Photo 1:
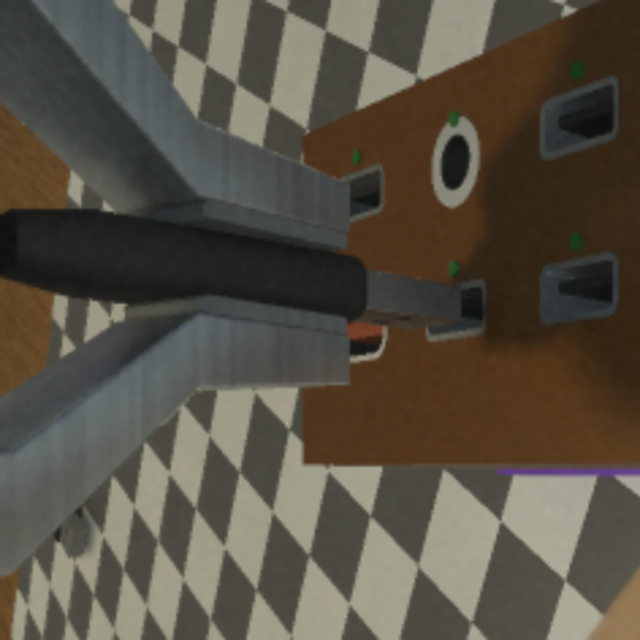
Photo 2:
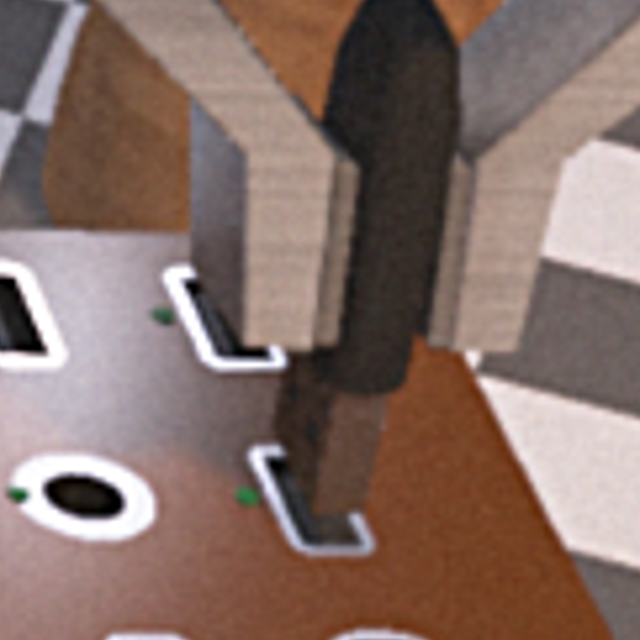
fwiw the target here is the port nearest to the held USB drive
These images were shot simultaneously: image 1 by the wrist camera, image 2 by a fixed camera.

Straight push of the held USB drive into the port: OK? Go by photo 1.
Yes. It's lined up and straight, so slide it straight in.
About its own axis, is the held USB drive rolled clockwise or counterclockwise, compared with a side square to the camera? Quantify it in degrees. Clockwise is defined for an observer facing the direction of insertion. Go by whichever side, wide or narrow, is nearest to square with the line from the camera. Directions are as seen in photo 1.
Counterclockwise, 10 degrees
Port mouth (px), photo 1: [455, 311]
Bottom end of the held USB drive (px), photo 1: [437, 308]
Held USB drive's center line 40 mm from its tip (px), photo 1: [40, 248]
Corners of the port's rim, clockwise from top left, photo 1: [429, 296], [482, 285], [482, 327], [429, 336]
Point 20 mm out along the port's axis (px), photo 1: [290, 286]
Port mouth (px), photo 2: [311, 500]
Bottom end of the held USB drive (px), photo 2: [316, 472]
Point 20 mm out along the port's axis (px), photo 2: [355, 292]
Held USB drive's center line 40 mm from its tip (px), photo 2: [406, 48]
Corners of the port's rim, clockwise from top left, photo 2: [258, 453], [320, 454], [365, 548], [302, 547]
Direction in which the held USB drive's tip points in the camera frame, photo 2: [-0.12, 0.92, 0.38]
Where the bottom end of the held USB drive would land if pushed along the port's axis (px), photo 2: [311, 498]
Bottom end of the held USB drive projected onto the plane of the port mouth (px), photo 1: [456, 311]
